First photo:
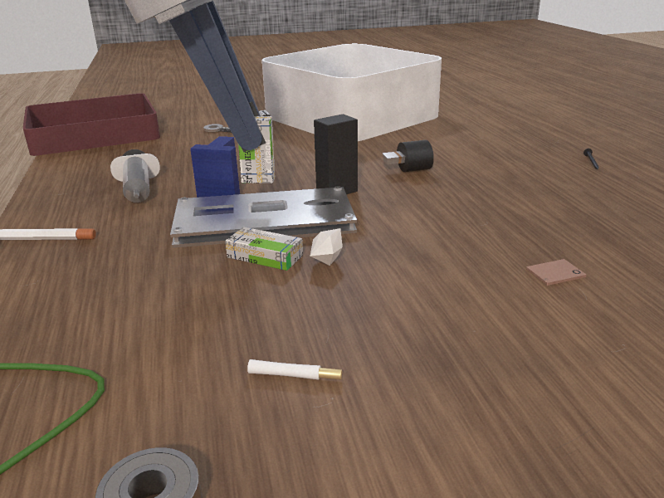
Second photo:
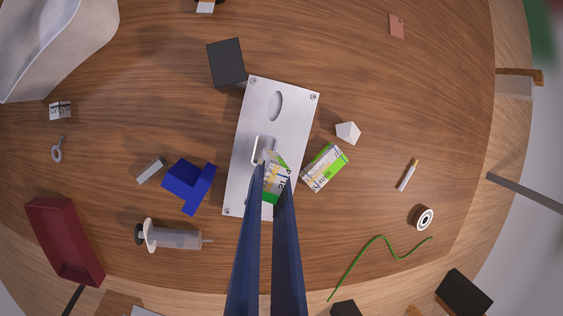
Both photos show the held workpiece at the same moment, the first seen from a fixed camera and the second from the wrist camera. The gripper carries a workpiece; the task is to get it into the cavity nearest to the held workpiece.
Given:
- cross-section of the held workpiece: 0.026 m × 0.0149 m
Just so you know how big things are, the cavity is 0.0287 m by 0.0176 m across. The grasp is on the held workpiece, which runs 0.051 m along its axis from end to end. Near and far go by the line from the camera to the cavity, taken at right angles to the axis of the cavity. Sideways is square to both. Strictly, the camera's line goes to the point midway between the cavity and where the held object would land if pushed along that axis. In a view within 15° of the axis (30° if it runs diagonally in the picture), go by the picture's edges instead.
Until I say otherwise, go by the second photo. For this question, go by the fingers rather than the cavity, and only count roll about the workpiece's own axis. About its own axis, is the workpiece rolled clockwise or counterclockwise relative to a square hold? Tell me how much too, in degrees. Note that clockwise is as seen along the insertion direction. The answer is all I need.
0°
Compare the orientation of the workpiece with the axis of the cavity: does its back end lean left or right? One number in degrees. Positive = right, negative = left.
-1
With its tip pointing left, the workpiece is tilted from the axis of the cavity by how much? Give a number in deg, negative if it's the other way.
-1
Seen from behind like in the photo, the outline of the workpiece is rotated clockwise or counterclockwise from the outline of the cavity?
clockwise
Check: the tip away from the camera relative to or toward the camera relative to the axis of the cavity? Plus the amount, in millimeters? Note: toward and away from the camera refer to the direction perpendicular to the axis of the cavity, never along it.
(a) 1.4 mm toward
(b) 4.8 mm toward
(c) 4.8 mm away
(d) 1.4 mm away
c
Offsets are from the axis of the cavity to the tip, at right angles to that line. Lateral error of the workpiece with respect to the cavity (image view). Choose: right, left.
Left
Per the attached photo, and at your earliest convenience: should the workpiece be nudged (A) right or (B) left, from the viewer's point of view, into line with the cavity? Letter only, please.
A
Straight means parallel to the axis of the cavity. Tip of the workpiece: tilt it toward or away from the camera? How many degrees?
Toward, 2°
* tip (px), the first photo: (258, 179)
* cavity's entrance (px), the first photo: (267, 206)
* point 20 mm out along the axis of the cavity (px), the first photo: (266, 183)
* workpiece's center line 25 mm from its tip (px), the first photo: (256, 150)
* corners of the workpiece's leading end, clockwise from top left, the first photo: (244, 176), (275, 177), (272, 183), (241, 182)
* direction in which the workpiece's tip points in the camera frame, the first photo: [0.01, 0.90, 0.43]
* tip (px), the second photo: (265, 164)
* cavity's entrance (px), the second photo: (264, 151)
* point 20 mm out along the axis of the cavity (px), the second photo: (267, 156)
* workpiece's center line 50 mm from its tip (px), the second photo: (272, 184)
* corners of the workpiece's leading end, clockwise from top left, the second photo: (263, 147), (279, 153), (267, 180), (252, 174)
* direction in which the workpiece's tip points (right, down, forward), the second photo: [-0.16, -0.23, 0.96]
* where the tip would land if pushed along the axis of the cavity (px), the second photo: (262, 157)
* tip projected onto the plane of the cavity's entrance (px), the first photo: (260, 206)
